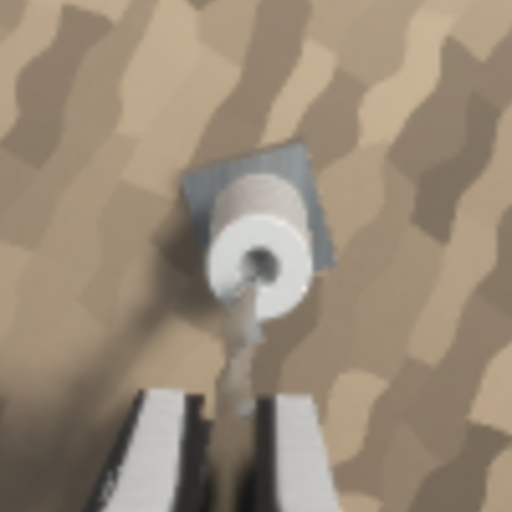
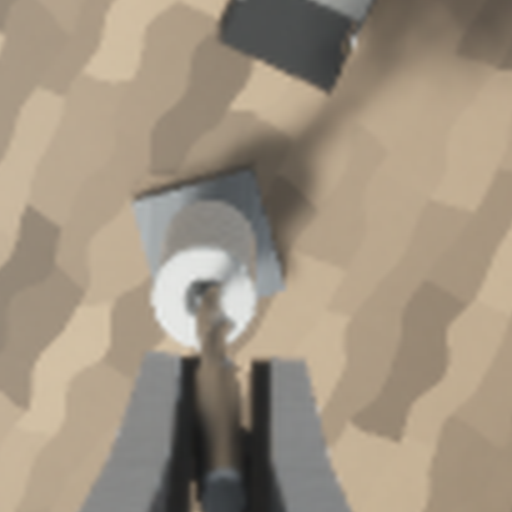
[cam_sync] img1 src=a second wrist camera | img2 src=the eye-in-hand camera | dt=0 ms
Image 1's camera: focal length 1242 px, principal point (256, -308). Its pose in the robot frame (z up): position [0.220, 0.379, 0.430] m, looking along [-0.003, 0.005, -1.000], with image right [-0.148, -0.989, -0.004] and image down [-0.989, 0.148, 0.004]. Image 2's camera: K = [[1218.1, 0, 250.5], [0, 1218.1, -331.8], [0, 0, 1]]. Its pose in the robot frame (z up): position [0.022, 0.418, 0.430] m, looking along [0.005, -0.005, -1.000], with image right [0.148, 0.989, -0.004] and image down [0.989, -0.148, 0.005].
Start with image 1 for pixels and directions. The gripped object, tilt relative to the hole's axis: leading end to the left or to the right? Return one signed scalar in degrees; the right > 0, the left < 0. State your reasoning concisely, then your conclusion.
Leading end at (248, 286)
30 mm back along its center line: (235, 416)
If it were straight, that would be at (246, 391)
The difference has a component of 10.9 px to the left
At about 7.24 px/mm, that's 10.9 / 7.24 = 1.5 mm
Its back end leans asin(1.5 / 30) = 3° that way, so its leading end points to the right
So: 3
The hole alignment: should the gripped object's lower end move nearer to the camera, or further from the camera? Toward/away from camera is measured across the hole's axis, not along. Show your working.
Image 1: leading end at (248, 286), hole at (259, 268)
Image 2: leading end at (214, 293), hole at (204, 298)
Let g be the gap along the axis, d the offset away from image 1's camera, and s the offset to the right in image 1
s ≈ -1.7 mm
In image 1 it looks 2.6 mm out along the axis: 0.42 g + 0.91 d + 0.01 s = 2.6
In image 2 it looks -0.9 mm out along the axis: 0.47 g - 0.88 d + 0.06 s = -0.9
Solving: g = 2.0 mm, d = 2.0 mm
So: Nearer
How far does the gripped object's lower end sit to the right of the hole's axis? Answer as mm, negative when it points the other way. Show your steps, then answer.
Leading end at (248, 286), hole at (259, 268)
Gap along the axis ≈ 2.0 mm
Pushed straight in, it lands at (248, 280)
Its miss has a component of 10.5 px to the left
Scale that way ≈ 6.1 px/mm
Offset = 10.5 / 6.1 = 1.7 mm
So: -1.7
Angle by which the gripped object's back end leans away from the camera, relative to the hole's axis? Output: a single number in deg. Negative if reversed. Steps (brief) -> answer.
If it were straight, the gripped object would be seen about 26° from end-on
It's seen about 33° from end-on
Its back end leans 33 - 26 = 7° further from the camera, so its leading end points nearer to the camera
So: 7
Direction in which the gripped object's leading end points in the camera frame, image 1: [0.06, -0.13, 0.99]
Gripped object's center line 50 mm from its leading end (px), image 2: (221, 450)
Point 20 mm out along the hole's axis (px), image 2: (198, 368)
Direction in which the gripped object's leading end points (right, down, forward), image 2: [-0.05, 0.12, 0.99]
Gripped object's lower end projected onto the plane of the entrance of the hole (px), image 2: (214, 287)
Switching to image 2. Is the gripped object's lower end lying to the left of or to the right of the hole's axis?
Right
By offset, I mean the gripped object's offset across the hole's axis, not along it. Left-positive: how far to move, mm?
1.6 mm
